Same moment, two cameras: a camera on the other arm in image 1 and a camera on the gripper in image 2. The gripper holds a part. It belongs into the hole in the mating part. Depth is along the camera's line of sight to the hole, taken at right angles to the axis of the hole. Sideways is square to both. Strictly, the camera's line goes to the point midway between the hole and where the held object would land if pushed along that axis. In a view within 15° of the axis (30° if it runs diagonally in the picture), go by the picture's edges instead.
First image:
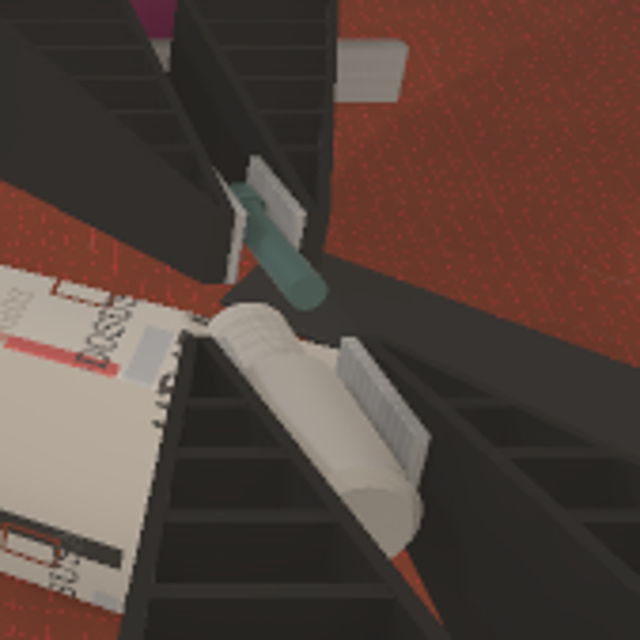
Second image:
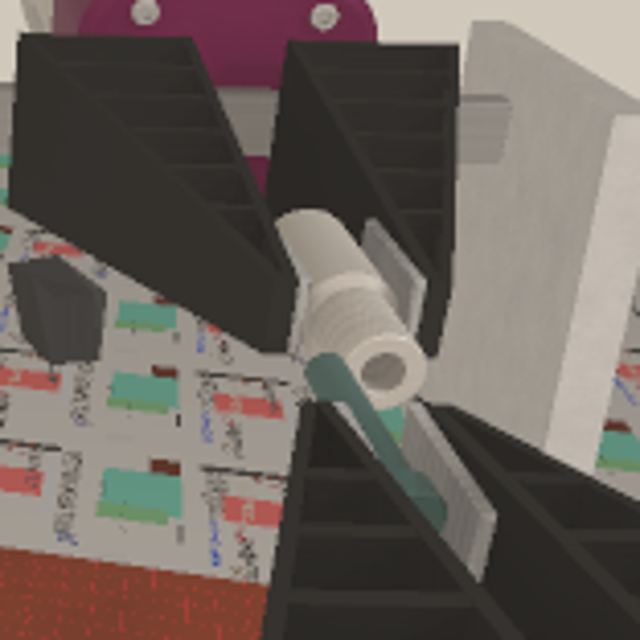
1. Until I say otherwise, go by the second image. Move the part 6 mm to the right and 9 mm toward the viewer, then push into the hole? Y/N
No. That move goes the wrong way. Shift the part 6 mm to the right and 9 mm away from the viewer. Then guide it straight in.
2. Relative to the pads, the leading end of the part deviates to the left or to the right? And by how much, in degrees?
left, 1°
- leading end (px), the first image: (307,292)
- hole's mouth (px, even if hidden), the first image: (244,337)
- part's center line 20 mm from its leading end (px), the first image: (258,231)
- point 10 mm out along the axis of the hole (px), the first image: (222,301)
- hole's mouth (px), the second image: (384,374)
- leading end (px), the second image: (325,370)
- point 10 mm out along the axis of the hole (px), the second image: (410,414)
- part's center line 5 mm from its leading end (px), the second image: (337,391)
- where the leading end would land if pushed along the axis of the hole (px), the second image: (312,348)
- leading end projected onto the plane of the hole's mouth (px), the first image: (323,314)
